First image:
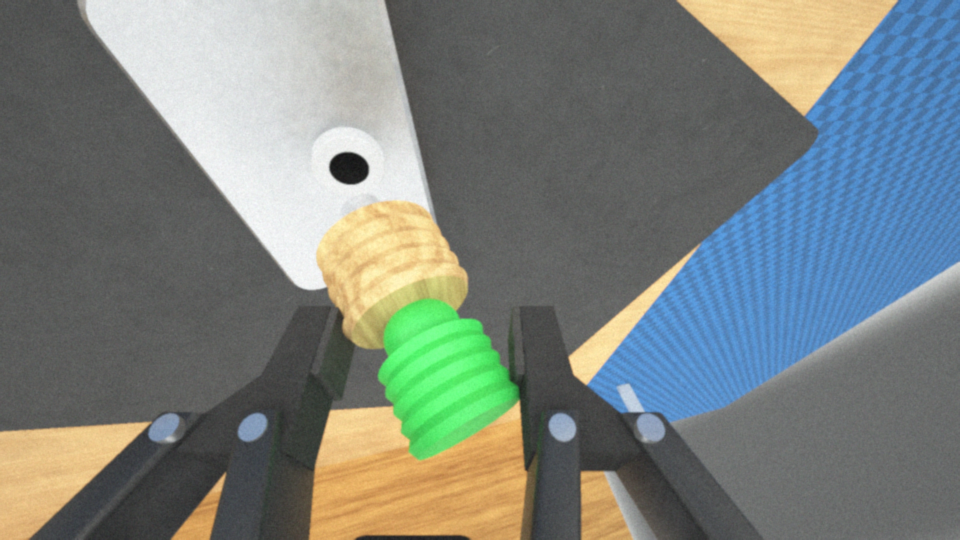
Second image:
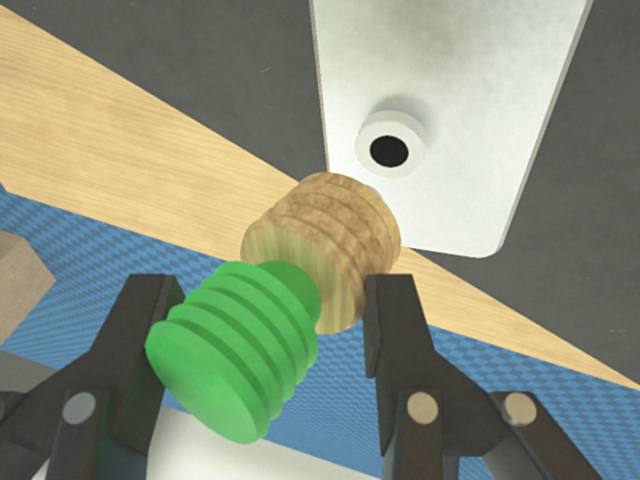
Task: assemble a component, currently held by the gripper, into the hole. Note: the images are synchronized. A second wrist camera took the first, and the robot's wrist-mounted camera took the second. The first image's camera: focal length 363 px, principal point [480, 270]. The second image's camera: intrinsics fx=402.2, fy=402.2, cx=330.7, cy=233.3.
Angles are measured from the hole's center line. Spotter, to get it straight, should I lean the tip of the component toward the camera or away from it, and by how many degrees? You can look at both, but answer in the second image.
Toward the camera, 8°
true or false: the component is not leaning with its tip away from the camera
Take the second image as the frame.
false
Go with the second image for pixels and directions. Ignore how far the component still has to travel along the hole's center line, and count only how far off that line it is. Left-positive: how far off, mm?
2.5 mm
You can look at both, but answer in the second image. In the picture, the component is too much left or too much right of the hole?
Too much left
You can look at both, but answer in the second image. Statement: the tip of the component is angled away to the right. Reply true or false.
true
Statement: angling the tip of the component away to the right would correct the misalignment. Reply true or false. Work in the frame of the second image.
false
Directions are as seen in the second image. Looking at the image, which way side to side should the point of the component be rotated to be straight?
Left
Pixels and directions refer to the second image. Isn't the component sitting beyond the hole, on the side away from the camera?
Yes
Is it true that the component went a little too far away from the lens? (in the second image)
Yes
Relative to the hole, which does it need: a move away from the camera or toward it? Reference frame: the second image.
toward
